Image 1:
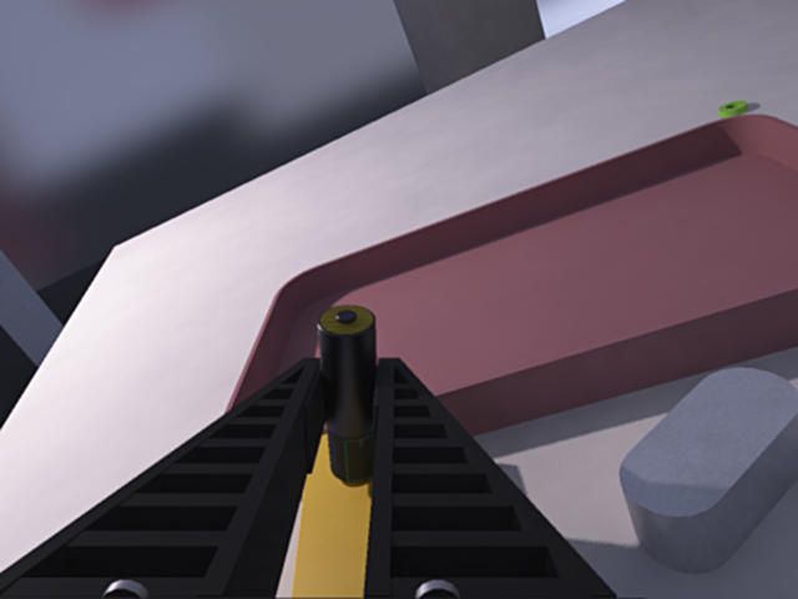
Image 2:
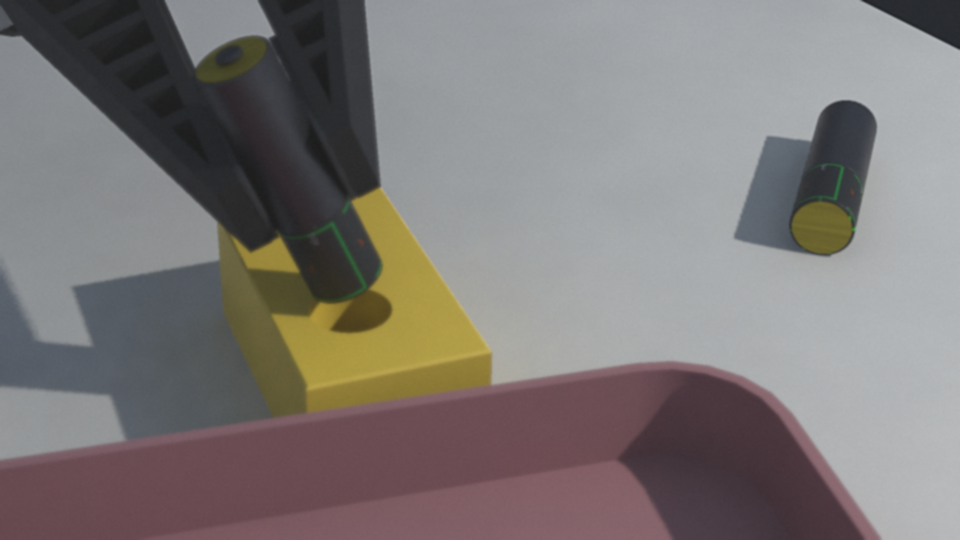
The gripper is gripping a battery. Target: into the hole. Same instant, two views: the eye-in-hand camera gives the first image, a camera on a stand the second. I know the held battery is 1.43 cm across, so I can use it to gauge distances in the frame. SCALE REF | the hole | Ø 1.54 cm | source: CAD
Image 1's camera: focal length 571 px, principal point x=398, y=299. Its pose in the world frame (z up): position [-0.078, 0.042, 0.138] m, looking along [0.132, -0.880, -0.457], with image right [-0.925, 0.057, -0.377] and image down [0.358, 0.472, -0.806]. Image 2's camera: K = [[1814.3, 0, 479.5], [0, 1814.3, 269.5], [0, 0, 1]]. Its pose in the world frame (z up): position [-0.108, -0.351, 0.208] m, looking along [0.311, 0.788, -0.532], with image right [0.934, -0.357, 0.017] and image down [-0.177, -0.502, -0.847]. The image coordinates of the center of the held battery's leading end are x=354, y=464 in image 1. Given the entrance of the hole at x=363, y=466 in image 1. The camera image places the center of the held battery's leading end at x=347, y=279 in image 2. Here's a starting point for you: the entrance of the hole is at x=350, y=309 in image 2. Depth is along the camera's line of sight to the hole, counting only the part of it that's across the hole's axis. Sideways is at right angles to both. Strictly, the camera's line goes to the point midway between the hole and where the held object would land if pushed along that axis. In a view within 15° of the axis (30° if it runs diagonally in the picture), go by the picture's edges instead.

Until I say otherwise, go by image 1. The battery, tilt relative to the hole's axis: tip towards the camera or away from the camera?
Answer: away

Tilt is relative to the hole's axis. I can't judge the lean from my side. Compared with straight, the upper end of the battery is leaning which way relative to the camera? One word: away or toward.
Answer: toward

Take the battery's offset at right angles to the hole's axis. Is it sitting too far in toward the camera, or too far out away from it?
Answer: Too far in toward the camera

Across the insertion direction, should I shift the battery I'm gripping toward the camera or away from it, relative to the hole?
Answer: I should shift it away from the camera.

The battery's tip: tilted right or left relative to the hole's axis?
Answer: left
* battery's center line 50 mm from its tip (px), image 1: x=346, y=319
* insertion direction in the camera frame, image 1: [0.38, 0.81, 0.46]
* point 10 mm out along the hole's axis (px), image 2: x=349, y=263
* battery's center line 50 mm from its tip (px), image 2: x=230, y=58
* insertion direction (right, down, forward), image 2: [-0.02, 0.85, 0.53]
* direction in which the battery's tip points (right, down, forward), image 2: [0.35, 0.74, 0.57]
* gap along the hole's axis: 5 mm
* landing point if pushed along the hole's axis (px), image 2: x=348, y=300
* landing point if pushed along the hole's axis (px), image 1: x=361, y=475

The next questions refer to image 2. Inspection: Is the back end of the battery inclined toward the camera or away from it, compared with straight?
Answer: The back end is inclined 4° toward the camera.

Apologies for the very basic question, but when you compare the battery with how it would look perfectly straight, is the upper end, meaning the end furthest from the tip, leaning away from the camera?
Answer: No
